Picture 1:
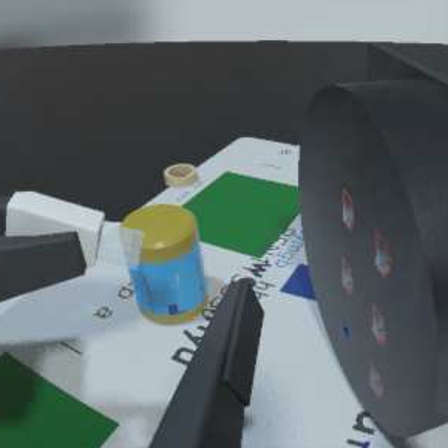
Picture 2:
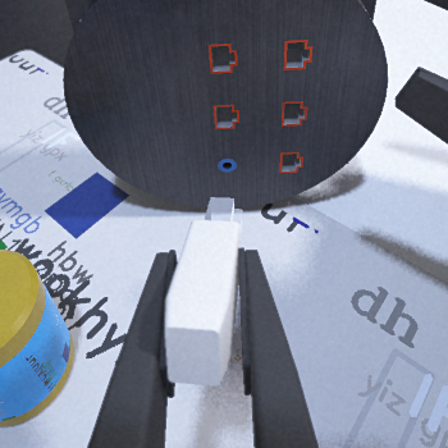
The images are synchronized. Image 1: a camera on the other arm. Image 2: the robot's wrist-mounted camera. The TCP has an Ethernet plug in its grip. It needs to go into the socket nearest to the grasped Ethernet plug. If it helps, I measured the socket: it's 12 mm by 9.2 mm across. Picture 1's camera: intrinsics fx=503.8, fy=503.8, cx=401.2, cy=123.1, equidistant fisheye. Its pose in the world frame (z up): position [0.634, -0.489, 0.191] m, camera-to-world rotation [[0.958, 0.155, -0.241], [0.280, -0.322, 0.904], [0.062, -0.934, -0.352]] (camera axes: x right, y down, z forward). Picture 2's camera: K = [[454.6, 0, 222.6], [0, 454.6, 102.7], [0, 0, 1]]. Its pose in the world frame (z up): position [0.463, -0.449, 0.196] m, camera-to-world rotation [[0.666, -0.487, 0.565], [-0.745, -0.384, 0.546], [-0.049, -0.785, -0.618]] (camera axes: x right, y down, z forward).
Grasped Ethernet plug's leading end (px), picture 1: (140, 251)
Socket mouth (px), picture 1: (347, 210)
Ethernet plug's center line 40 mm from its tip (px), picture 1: (31, 220)
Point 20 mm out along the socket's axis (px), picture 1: (294, 219)
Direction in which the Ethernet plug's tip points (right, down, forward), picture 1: [0.86, 0.27, 0.44]
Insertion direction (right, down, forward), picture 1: [0.90, -0.10, 0.43]
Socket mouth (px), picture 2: (220, 58)
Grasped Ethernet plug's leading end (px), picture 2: (222, 215)
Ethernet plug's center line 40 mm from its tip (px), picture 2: (200, 323)
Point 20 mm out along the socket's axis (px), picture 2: (221, 87)
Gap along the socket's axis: 75.8 mm
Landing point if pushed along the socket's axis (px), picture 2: (220, 66)
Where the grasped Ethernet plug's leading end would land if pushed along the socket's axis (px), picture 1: (347, 218)
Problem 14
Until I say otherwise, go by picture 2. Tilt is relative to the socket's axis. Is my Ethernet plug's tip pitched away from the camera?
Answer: Yes.
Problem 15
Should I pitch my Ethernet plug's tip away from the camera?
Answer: No.
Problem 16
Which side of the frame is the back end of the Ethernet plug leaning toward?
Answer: Left
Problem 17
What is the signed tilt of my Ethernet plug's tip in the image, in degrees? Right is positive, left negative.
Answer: 7°
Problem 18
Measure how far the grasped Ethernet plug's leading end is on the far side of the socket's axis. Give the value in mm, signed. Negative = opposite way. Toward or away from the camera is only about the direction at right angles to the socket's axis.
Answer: 3.7
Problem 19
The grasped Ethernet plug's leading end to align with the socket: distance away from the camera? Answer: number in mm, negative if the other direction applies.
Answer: -3.7
